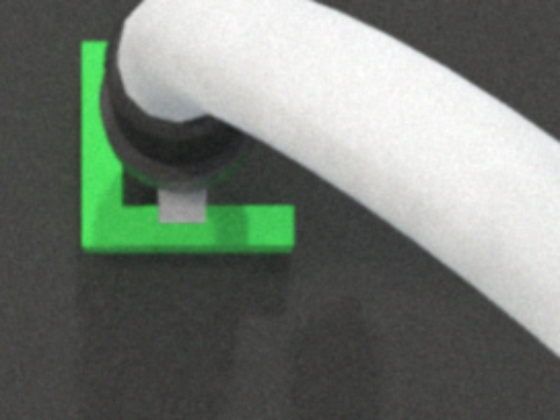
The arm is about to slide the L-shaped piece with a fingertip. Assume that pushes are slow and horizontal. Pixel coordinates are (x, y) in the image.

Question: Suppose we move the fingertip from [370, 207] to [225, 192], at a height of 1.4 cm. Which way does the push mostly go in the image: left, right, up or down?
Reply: left

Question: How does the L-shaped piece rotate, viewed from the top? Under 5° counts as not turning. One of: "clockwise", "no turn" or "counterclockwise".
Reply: no turn
